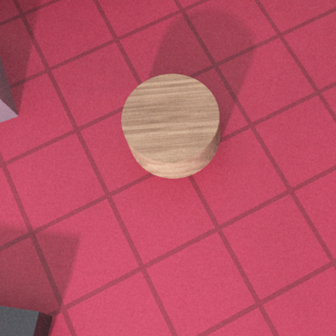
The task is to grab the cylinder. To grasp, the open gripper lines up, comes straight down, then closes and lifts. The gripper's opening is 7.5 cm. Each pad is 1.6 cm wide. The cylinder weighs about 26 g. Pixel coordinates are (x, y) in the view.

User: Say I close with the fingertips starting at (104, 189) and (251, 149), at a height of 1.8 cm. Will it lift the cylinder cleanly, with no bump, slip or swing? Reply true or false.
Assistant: false
